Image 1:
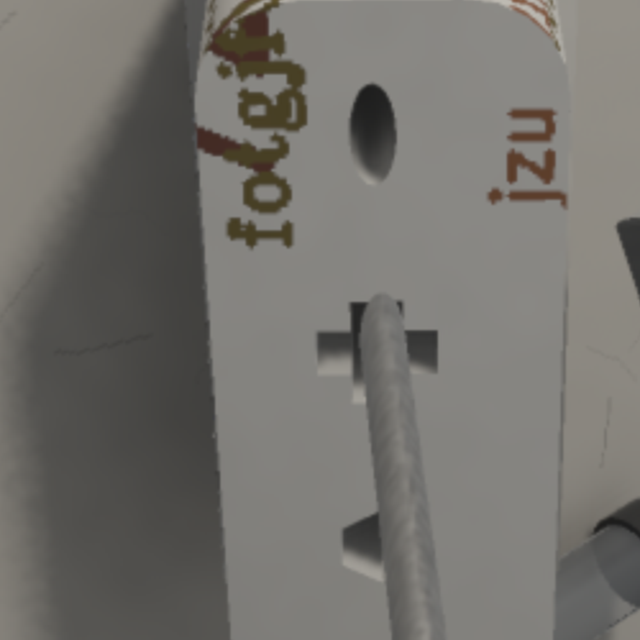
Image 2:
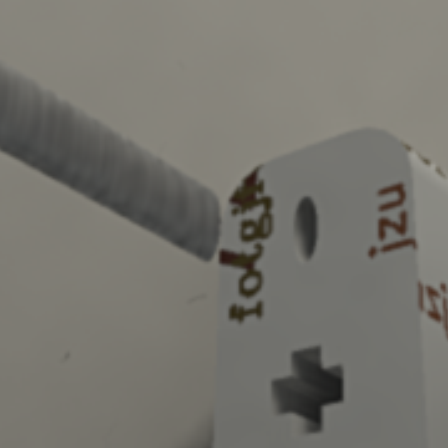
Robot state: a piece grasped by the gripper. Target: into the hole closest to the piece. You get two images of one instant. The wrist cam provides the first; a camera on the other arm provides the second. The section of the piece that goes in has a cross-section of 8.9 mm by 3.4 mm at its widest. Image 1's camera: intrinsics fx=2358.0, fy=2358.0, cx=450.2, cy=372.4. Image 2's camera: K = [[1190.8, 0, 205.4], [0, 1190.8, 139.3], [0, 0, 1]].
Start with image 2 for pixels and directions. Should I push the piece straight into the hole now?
No. Swing the piece's rear end 3.8° further from the camera, pivoting on its tip. Shift the piece 5.4 mm toward the top of the picture and 4.9 mm further from the camera. Then guide it straight in.
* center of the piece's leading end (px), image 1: (382, 339)
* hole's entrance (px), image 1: (372, 135)
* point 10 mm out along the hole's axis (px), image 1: (373, 196)
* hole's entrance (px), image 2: (305, 229)
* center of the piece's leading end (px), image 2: (210, 226)
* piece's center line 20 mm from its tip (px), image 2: (93, 158)
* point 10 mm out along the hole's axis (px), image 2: (256, 200)
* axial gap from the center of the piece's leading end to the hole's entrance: 19.1 mm
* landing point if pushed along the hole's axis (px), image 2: (309, 280)
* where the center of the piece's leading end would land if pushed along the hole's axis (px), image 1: (380, 212)
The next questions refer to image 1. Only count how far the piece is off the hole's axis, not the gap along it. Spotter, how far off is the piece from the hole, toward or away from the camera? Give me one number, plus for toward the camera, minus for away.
-7.2 mm
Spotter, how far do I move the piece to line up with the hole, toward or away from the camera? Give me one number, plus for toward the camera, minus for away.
+7.2 mm
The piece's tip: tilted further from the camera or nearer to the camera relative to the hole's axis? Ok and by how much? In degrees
1.5° nearer
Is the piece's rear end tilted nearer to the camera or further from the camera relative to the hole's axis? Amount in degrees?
1.5° further
